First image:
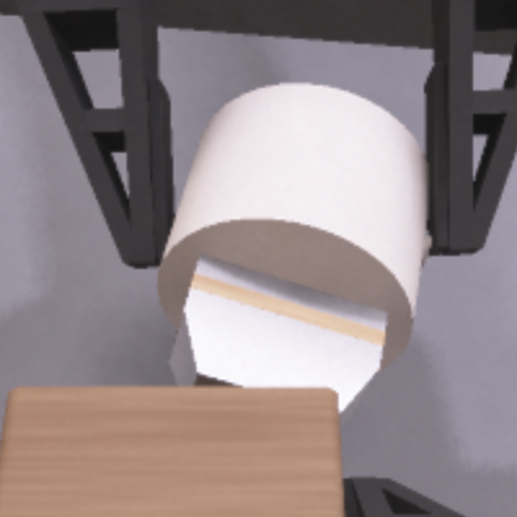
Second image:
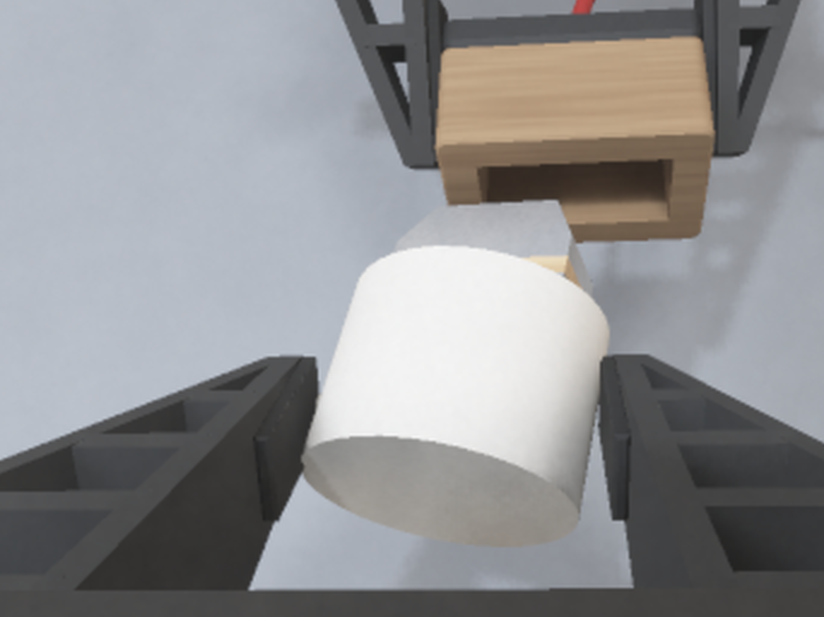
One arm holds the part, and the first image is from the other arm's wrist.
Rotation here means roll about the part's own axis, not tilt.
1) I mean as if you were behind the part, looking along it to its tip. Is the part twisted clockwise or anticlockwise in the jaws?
Anticlockwise

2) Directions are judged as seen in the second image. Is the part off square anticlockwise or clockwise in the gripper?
Anticlockwise

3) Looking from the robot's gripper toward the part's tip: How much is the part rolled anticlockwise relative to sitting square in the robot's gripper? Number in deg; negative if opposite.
17
